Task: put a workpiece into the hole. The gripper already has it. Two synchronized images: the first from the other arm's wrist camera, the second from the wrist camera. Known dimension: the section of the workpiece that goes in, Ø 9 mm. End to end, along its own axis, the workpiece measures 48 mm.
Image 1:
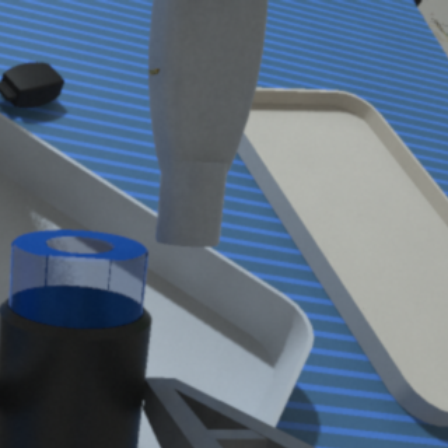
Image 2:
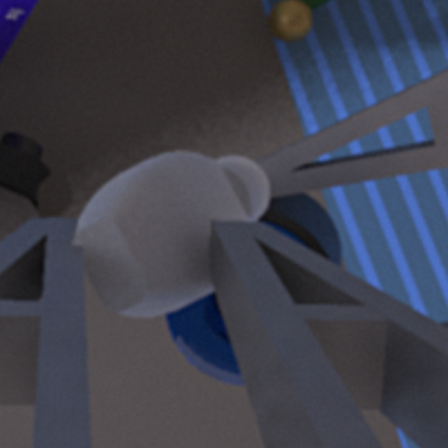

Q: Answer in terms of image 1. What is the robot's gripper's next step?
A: Swing the workpiece's back end 6.9° towards the camera, pivoting on its tip. Shift the workpiece 15.2 mm left. Then push it straight in.
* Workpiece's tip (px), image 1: (186, 243)
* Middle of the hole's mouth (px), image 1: (79, 244)
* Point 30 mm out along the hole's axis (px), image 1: (96, 22)
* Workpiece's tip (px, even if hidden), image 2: (235, 190)
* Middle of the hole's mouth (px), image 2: (242, 308)
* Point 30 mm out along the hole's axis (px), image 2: (213, 369)
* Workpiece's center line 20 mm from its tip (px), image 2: (194, 215)
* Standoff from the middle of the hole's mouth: 1.5 mm
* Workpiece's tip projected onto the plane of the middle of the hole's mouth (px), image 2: (236, 189)
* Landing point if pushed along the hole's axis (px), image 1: (185, 253)
